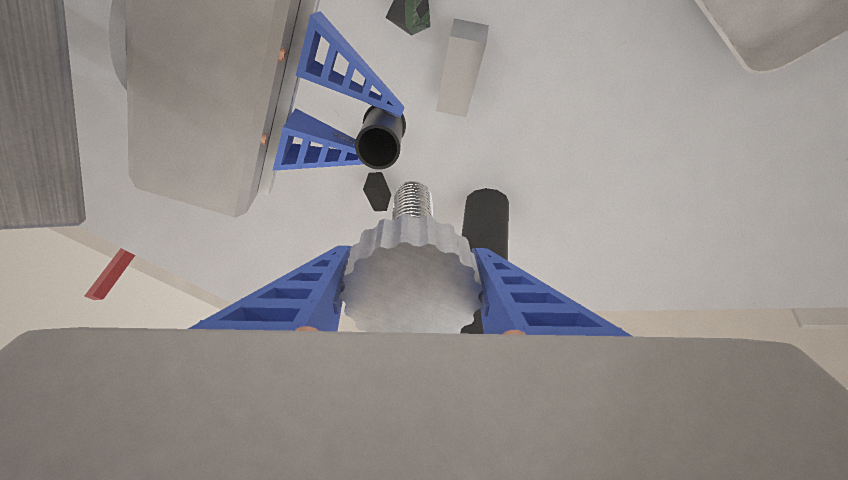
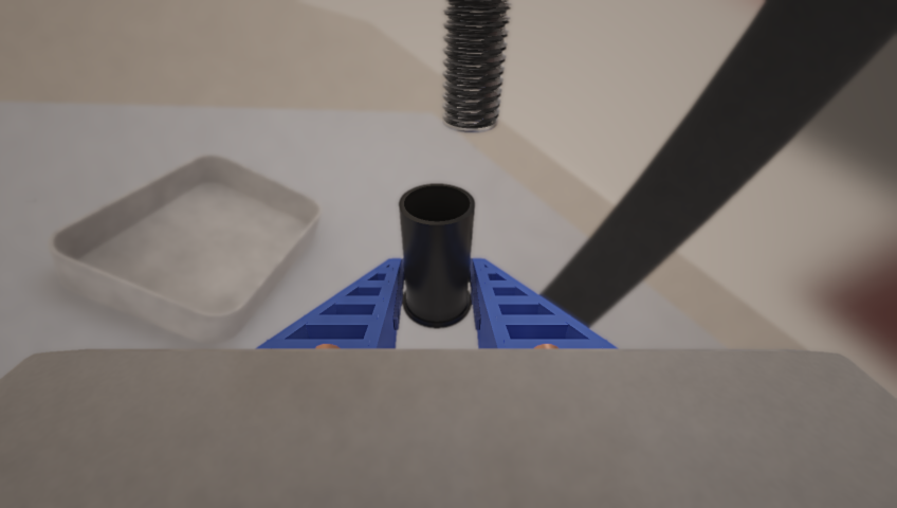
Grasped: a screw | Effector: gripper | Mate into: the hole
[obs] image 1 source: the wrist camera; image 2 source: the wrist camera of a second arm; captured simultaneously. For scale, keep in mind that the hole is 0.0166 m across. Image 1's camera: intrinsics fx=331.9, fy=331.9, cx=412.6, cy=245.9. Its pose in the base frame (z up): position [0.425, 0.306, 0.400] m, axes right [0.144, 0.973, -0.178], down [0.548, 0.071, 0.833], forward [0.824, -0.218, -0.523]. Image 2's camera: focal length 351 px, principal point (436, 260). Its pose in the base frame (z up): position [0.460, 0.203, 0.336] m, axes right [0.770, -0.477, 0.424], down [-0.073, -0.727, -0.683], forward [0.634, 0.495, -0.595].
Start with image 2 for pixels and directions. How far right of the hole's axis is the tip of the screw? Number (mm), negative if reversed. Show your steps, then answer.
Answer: Tip at (470, 123), hole at (436, 202)
Gap along the axis ≈ 11.9 mm
Pushed straight in, it lands at (467, 163)
Its miss has a component of 29.0 px right
Scale that way ≈ 3.66 px/mm
Offset = 29.0 / 3.66 = 7.9 mm
Answer: +7.9

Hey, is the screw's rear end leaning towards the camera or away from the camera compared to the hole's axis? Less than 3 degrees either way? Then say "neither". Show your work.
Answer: Tip at (470, 123)
20 mm back along its center line: (475, 37)
If it were straight, that would be at (475, 37)
The difference has a component of 0.0 px towards the camera
At about 0.83 px/mm, that's 0.0 / 0.83 = 0.0 mm
Its rear end leans asin(0.0 / 20) = 0° that way
Answer: neither

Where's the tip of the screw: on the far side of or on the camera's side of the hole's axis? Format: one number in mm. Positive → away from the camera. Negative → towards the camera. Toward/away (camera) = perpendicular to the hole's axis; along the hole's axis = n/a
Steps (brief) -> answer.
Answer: Image 2: tip at (470, 123), hole at (436, 202)
Image 1: tip at (413, 197), hole at (377, 147)
Let g be the gap along the axis, d the offset away from image 2's camera, and s the offset to the right in image 2
s ≈ 7.9 mm
In image 2 it looks 21.4 mm out along the axis: 0.84 g + 0.53 d - 0.03 s = 21.4
In image 1 it looks 20.1 mm across the axis (right is positive): 0.99 d - 0.15 s = 20.1
Solving: g = 12.2 mm, d = 21.5 mm
Answer: +21.5
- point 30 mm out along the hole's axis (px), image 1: (369, 175)
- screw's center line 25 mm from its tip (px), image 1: (412, 227)
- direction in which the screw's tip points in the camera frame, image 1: [0.01, -0.57, 0.82]
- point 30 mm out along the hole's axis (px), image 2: (436, 70)
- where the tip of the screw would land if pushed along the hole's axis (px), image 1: (413, 185)

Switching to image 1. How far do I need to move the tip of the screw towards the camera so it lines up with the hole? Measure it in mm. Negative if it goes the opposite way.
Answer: +14.6
